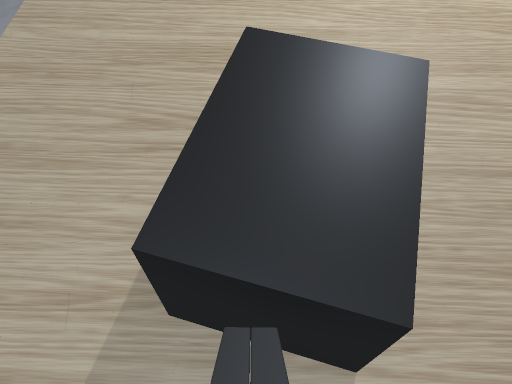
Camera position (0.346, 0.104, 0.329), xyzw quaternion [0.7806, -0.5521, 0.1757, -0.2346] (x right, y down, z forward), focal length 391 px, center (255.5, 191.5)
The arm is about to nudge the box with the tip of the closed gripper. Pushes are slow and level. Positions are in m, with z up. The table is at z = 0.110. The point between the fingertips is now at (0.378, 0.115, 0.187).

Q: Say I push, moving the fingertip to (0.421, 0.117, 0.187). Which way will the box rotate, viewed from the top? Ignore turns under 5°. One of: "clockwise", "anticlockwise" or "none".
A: none

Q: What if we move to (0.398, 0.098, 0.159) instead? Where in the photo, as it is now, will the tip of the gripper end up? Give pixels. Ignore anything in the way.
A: (303, 322)

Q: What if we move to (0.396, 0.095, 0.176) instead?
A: (312, 317)
